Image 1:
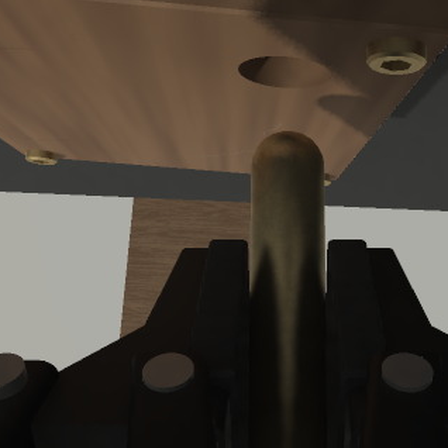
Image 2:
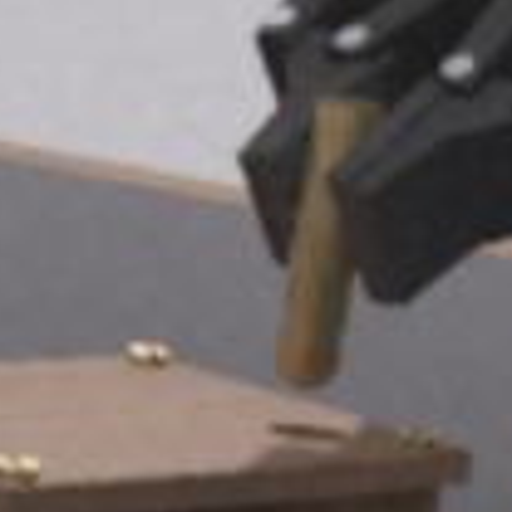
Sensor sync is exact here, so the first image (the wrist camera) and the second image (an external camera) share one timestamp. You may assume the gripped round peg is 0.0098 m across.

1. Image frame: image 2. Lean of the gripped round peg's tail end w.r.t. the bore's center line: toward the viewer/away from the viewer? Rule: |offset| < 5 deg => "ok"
ok

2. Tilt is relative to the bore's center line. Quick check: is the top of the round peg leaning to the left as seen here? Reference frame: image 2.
No.

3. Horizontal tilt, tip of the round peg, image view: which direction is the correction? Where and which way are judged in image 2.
Right

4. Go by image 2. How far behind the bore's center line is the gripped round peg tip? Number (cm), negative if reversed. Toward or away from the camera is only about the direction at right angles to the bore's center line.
-0.31

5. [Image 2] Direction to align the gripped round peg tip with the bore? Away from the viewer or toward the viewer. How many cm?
0.31 cm away

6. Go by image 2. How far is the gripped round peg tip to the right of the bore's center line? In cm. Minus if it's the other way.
-0.15

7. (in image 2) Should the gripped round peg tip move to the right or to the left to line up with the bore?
right
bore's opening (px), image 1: [284, 73]
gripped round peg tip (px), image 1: [287, 132]
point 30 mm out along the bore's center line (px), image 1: [268, 305]
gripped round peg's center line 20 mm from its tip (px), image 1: [287, 283]
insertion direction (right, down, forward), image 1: [0.07, -0.99, 0.13]
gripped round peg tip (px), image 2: [302, 389]
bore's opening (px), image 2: [308, 432]
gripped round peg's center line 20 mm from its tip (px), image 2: [324, 260]
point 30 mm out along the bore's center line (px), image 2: [330, 236]
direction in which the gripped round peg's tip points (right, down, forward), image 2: [-0.15, 0.97, 0.19]
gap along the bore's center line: 0.70 cm
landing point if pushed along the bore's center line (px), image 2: [297, 435]
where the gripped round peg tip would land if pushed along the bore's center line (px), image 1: [291, 82]
